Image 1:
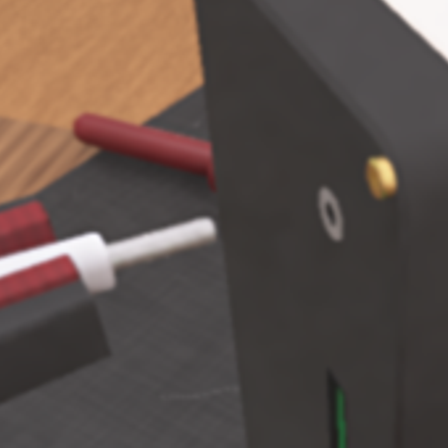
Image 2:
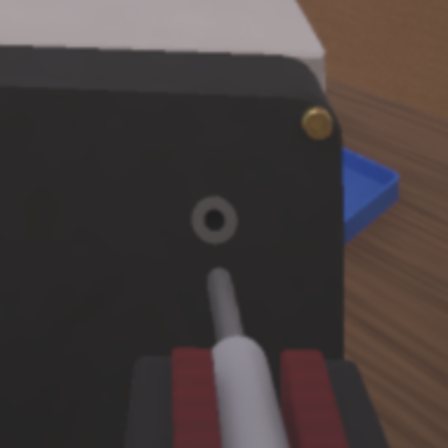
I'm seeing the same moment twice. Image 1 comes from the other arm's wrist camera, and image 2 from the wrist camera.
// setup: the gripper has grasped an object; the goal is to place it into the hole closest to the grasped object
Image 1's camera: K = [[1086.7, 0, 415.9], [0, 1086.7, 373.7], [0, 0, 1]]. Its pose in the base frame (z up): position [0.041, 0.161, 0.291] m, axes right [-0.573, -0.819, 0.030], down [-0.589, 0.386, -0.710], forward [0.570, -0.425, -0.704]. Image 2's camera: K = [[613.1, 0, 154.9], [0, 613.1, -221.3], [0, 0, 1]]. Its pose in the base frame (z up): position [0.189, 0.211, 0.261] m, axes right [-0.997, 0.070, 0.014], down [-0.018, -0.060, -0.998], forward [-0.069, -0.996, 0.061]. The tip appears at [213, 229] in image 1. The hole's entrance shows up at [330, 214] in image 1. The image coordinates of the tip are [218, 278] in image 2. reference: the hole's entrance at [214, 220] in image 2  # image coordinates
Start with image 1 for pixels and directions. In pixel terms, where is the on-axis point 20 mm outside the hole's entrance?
[216, 246]
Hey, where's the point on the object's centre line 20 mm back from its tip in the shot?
[90, 264]
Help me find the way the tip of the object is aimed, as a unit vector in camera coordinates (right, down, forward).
[0.83, -0.32, 0.45]
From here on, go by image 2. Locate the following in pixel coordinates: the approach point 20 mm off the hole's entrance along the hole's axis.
[219, 299]
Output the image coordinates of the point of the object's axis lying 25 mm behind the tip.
[246, 417]
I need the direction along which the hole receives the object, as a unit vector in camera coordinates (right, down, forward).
[0.06, 0.06, 1.00]
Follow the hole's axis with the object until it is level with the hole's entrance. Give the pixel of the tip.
[213, 202]
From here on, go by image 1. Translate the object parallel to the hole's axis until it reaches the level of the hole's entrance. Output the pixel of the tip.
[330, 197]
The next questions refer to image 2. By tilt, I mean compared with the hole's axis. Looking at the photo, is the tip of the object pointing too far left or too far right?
It's pointing too far left.
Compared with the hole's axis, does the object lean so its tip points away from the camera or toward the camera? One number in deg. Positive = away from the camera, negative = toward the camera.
3.0
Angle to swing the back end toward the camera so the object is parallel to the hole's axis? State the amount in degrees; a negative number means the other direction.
-3.0
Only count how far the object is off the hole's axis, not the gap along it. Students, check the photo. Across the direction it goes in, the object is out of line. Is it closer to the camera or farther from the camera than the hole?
Closer
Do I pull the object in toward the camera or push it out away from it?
Push it out away from the camera, 3.3 mm.
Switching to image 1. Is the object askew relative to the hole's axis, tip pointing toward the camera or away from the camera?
Away
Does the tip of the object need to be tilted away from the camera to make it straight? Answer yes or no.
no
